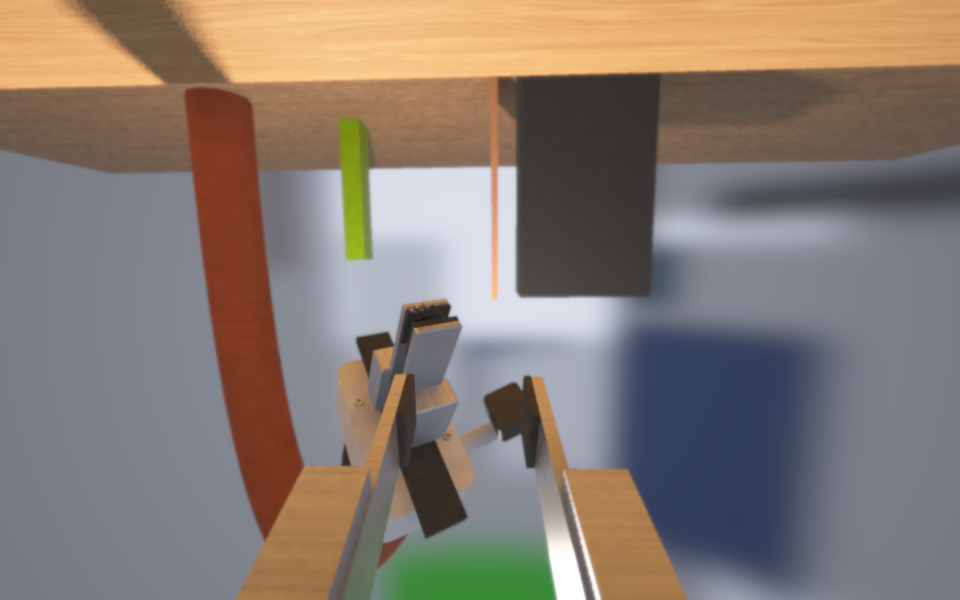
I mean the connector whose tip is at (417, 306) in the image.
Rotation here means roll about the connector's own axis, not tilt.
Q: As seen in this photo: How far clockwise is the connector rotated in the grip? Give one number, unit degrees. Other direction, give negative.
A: 11.7

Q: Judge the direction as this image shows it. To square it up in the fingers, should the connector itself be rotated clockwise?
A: No
